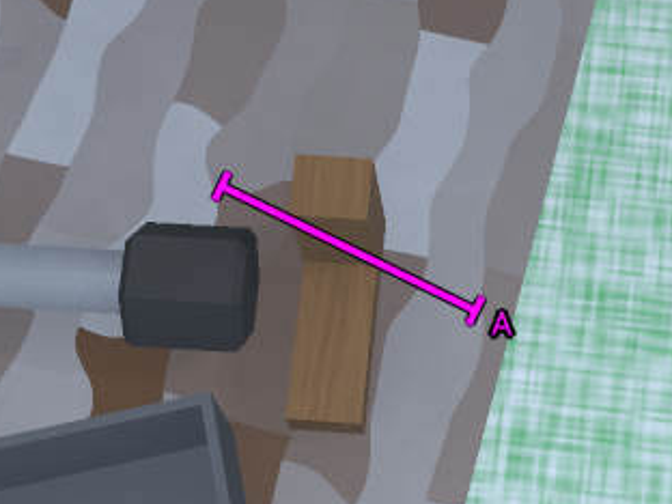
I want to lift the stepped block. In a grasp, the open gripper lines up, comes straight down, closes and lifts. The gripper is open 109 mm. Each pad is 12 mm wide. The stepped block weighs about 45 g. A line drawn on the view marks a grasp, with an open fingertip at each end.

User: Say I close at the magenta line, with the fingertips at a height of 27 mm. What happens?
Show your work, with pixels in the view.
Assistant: Open fingertips: [221, 186] and [475, 310]
Way in: clear.
The fingers overlap it by 44 mm from their tips.
Width at the pads: 31 mm
Once gripped, the pads press on it about 10° from head-on.
Weight: about 45 g
Center of mass: [337, 269], 9 mm horizontally from the middle of where it's gripped
The pads can hold that.
Answer: It's held firmly, and lifts cleanly.
